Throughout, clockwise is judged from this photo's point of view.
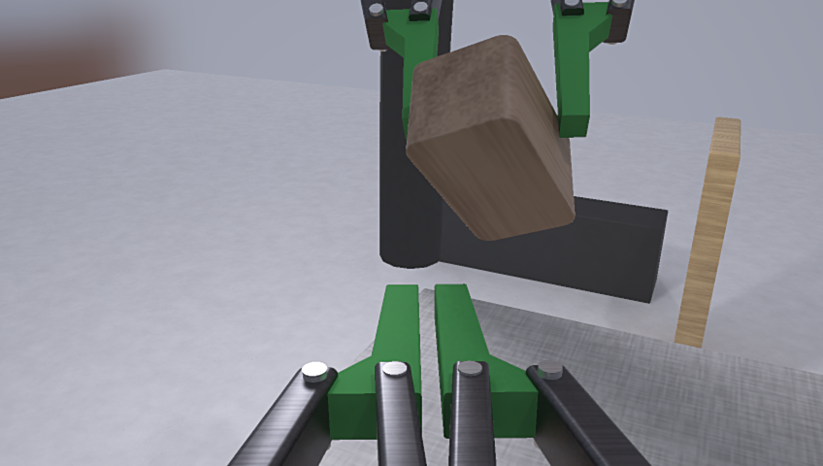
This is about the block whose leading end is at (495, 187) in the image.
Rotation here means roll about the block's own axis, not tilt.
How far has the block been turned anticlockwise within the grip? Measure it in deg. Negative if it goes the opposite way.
22.8
